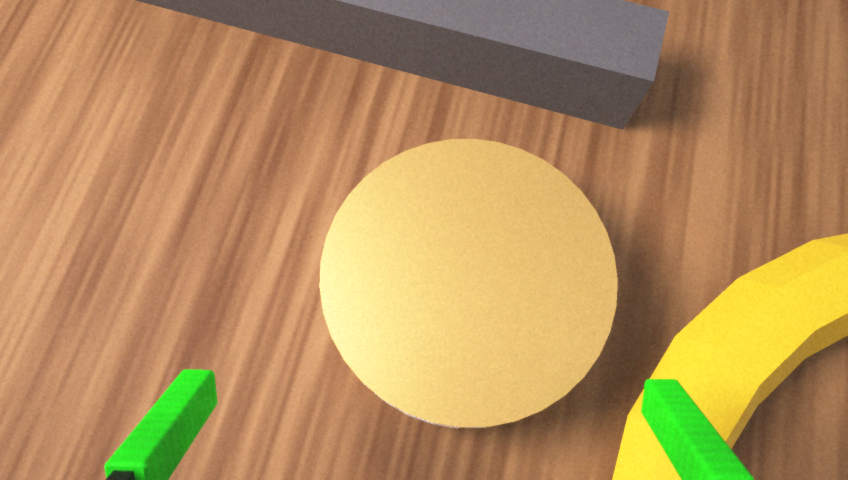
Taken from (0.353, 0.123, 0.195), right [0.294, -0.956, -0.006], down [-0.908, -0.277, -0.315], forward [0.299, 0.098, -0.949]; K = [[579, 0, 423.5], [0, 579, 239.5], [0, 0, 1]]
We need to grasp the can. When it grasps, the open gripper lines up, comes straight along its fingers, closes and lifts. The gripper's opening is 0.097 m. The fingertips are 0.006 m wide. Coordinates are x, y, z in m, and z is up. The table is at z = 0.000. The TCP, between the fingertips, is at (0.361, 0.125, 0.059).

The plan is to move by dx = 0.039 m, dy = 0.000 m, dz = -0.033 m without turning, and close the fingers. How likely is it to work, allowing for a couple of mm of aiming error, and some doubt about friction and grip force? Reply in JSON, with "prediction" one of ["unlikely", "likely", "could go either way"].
{"prediction": "likely"}

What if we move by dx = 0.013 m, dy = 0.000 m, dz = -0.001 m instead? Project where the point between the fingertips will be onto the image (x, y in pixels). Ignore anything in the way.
(444, 336)
